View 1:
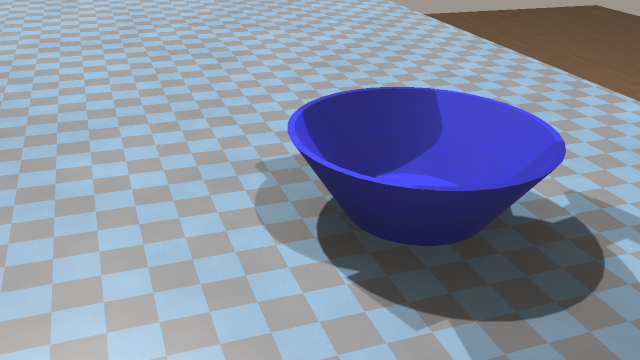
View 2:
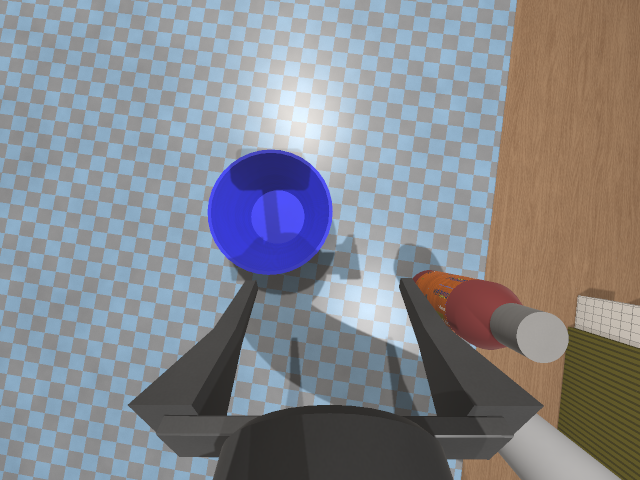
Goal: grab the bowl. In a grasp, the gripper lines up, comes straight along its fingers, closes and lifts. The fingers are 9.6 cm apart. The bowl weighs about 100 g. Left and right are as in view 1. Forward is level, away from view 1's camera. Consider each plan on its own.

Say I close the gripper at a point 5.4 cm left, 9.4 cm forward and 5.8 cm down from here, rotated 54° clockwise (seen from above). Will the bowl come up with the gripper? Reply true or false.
false

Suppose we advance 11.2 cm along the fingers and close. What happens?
It swings in the fingers, since they grip too far from its center of mass.

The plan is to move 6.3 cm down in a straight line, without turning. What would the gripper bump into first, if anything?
Nothing

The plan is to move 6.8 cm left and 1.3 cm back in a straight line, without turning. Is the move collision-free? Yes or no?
Yes

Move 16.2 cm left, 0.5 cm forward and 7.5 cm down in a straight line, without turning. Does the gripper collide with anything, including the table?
No.
